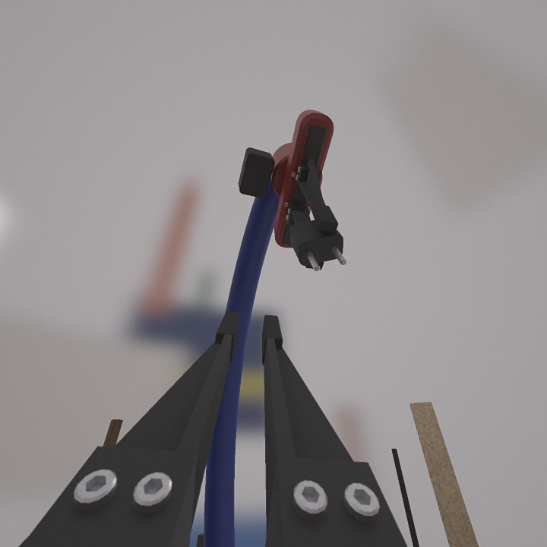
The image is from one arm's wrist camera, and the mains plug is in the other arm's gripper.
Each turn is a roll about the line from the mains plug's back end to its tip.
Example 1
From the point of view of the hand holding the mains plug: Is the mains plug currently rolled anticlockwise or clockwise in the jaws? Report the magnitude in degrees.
clockwise, 19°
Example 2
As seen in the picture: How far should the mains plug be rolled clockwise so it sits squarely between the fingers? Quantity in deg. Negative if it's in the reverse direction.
+19
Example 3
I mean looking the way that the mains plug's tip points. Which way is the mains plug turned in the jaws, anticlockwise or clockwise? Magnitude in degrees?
clockwise, 19°
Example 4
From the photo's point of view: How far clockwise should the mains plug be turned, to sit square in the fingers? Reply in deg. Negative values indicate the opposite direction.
+19
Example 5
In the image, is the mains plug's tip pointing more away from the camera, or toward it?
toward
